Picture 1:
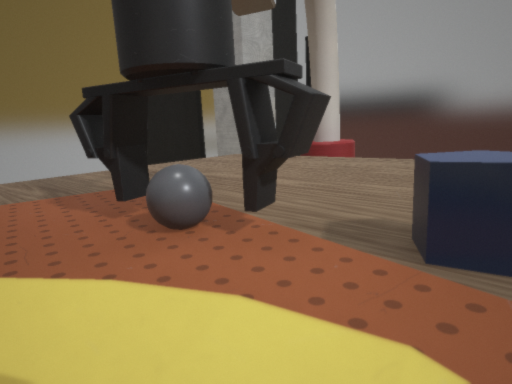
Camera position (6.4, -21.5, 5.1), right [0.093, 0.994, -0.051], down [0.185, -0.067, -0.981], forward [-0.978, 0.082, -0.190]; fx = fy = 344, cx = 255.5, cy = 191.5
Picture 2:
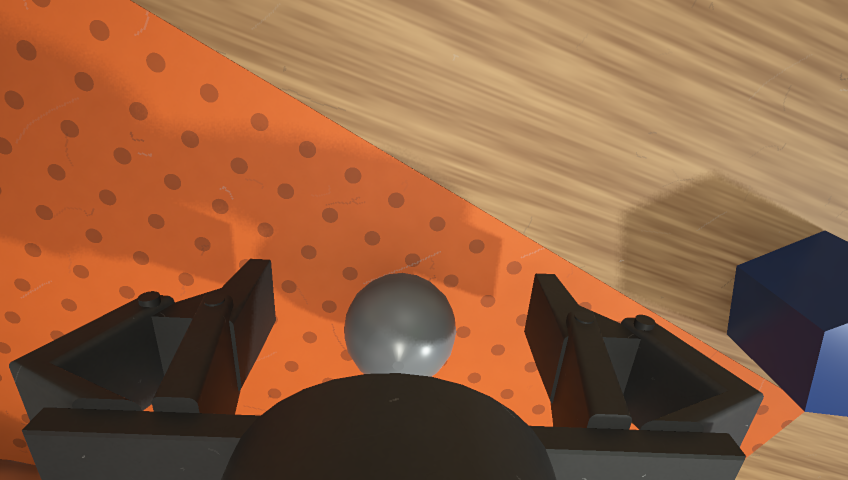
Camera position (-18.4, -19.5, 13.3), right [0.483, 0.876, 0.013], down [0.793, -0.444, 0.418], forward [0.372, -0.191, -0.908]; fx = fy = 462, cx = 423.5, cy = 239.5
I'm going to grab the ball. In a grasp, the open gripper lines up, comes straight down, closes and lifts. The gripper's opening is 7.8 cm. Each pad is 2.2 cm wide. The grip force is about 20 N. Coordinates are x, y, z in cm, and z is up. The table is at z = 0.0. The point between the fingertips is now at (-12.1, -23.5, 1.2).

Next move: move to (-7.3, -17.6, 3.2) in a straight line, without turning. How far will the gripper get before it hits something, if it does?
About 2.4 cm
